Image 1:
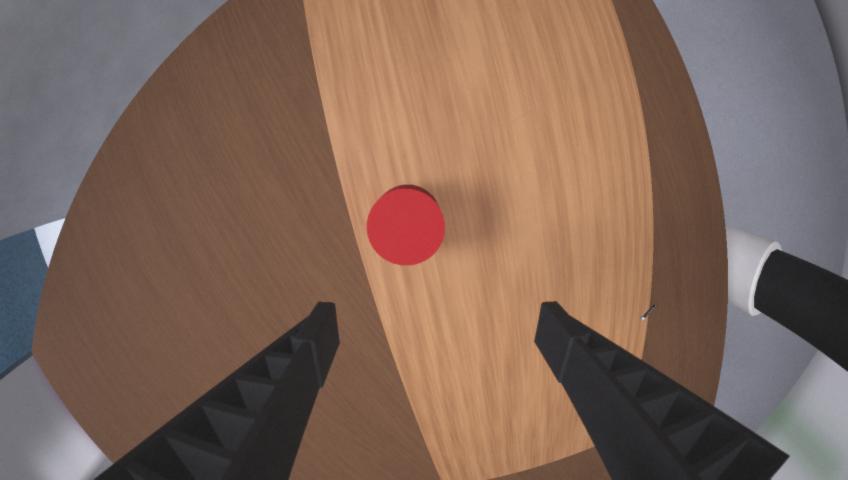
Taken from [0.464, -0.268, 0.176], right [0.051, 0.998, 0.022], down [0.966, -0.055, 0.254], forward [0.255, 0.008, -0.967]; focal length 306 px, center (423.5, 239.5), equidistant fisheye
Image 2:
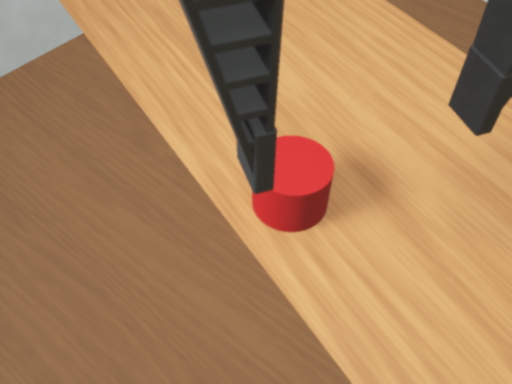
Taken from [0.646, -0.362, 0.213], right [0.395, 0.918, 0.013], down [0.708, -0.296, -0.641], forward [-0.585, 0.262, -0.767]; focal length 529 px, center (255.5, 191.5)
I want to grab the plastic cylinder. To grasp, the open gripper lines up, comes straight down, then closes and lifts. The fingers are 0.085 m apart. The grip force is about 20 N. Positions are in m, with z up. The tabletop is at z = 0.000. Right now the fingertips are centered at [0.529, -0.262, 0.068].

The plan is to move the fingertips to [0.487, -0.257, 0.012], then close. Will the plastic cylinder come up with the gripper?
Yes.

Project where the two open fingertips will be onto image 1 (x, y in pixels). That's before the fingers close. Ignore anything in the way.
[361, 203] and [514, 206]
